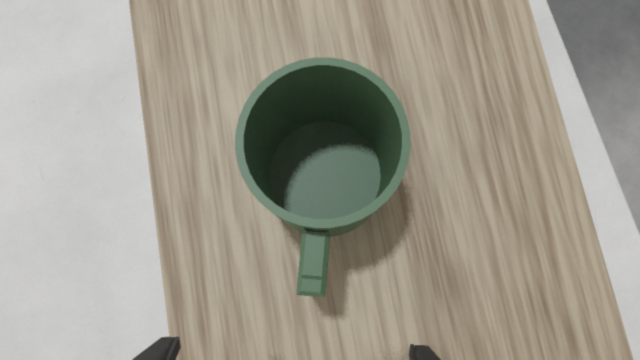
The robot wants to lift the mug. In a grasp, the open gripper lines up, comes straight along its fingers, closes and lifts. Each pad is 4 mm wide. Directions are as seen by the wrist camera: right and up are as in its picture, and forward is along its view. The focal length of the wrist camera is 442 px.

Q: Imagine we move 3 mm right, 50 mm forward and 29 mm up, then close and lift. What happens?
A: A finger catches its edge, and pushes it aside.
